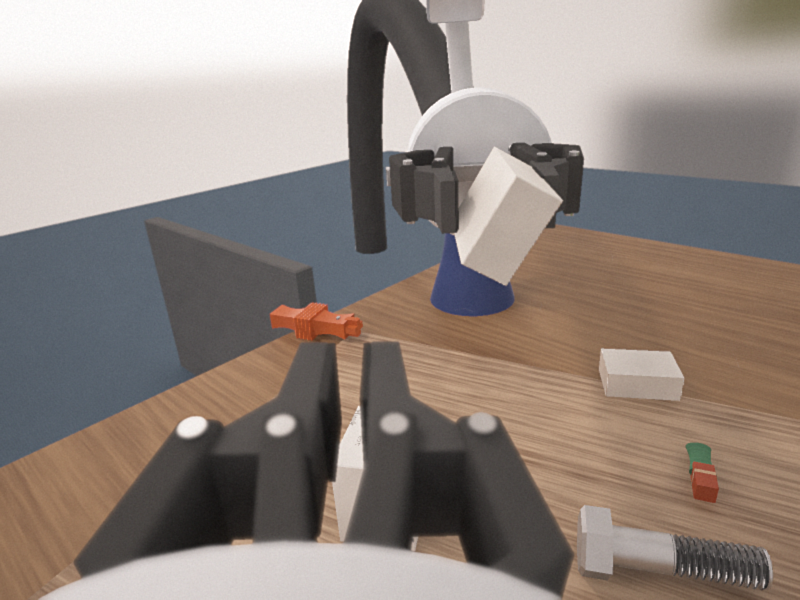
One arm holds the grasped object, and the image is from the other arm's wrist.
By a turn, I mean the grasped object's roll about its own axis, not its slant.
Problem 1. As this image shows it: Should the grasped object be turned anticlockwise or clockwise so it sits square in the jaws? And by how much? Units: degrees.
30 deg anticlockwise
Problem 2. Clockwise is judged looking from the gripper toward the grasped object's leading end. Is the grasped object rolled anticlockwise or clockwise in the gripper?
anticlockwise
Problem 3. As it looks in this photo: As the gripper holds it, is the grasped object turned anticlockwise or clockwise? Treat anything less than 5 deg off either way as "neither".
clockwise
